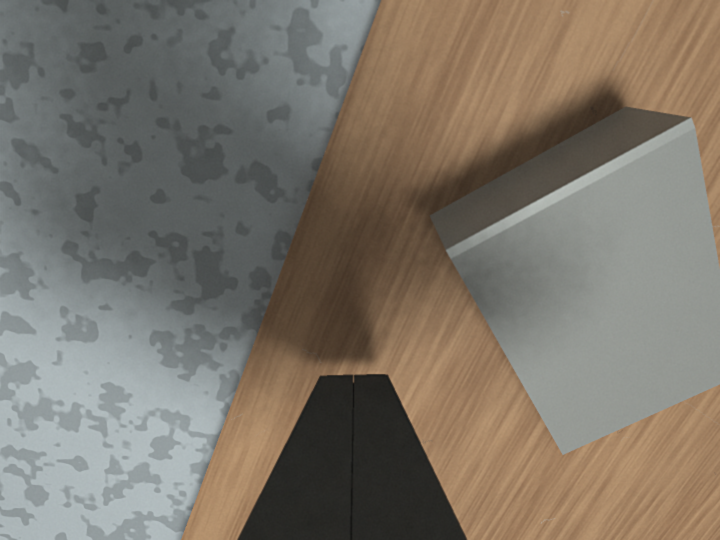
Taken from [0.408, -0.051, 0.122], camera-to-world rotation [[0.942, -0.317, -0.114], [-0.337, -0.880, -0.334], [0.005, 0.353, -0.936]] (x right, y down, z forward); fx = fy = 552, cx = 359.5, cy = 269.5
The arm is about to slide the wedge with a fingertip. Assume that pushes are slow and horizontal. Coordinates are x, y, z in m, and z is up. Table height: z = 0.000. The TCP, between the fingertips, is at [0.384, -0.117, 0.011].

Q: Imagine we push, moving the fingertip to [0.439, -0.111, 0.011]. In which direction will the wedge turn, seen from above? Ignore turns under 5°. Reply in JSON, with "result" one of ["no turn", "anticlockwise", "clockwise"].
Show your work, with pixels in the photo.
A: The push goes from [354, 385] to [580, 286].
In the photo, it goes mostly right.
The center of mass is at [586, 277]. Projected to the push's height, it's at [591, 281].
The push's line passes through the center of mass.
Pushing right, through the center of mass, slides it with almost no turn.
Answer: {"result": "no turn"}

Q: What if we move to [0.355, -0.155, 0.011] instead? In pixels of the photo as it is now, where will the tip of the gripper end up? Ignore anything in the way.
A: [297, 533]

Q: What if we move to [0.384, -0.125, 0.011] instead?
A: [364, 410]
